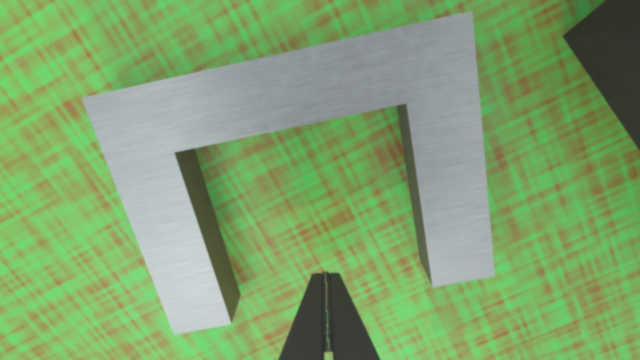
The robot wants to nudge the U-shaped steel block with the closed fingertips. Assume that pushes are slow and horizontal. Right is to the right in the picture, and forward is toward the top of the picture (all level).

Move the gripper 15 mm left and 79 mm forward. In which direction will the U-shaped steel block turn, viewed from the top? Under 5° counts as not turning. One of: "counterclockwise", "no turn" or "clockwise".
no turn

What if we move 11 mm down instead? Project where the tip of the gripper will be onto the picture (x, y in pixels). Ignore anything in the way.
[325, 265]
